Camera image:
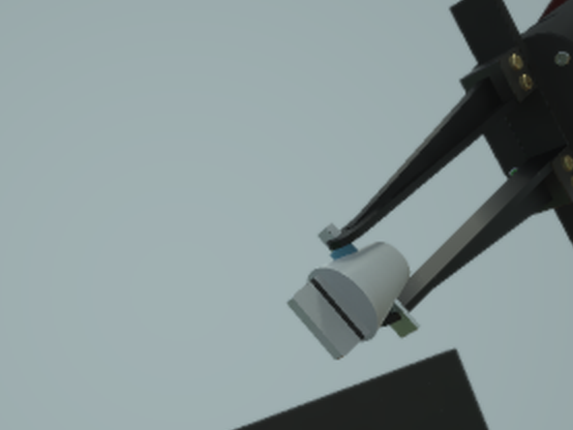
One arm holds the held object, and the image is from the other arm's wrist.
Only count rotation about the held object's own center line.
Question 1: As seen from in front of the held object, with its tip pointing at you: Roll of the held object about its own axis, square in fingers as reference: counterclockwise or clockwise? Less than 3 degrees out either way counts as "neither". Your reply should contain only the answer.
Counterclockwise

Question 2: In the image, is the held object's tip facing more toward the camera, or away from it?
Toward
